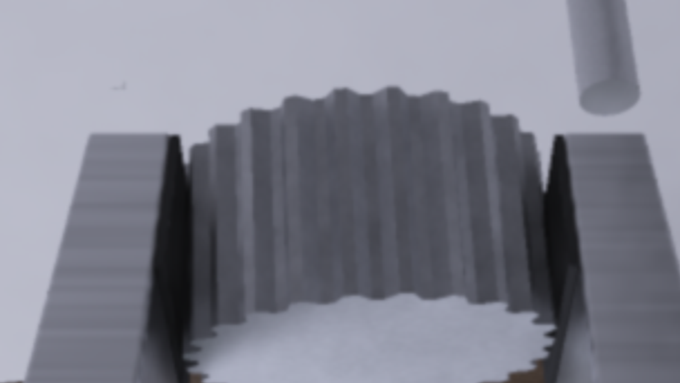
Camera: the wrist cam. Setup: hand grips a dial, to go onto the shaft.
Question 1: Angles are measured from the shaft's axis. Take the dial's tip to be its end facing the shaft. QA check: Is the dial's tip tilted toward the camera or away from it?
The tip is tilted 10° toward the camera.
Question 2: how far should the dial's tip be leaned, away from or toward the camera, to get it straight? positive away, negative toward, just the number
+10°
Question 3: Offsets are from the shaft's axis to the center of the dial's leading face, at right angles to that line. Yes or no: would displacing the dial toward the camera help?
No
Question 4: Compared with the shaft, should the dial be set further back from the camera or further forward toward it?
Further back
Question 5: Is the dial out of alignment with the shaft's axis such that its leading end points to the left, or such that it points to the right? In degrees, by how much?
0°
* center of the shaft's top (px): (609, 97)
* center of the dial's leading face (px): (361, 170)
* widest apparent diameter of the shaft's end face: 62 px
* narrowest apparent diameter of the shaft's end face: 36 px
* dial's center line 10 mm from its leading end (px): (366, 262)
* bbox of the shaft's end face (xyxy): [579, 79, 640, 115]
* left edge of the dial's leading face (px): (201, 185)
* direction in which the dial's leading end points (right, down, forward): [-0.05, -0.93, 0.37]
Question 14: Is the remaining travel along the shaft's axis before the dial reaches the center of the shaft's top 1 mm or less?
no
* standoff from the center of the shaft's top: 11.8 mm
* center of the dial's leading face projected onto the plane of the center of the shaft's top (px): (359, 76)
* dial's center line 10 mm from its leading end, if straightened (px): (363, 255)
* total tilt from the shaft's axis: 10°
